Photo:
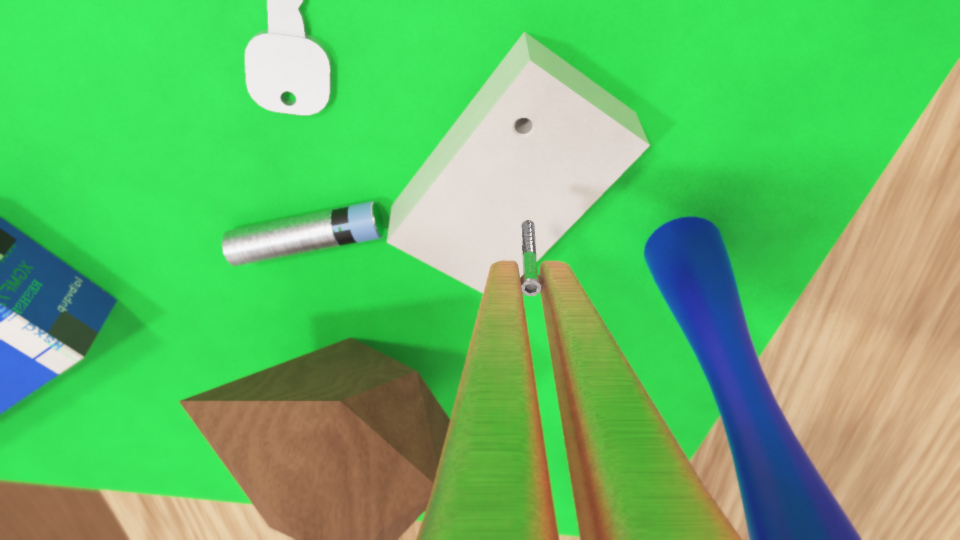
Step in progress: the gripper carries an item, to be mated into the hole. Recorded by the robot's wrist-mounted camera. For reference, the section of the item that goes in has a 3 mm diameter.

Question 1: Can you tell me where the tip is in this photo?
(527, 225)
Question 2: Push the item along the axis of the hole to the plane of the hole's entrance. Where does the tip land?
(521, 175)
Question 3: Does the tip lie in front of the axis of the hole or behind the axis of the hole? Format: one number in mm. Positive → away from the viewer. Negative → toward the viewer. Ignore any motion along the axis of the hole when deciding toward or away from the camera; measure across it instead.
13
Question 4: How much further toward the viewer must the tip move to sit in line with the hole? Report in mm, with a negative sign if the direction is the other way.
13
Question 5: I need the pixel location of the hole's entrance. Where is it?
(523, 127)
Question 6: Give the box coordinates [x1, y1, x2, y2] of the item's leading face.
[521, 219, 534, 230]
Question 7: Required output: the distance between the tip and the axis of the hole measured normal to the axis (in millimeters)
13 mm
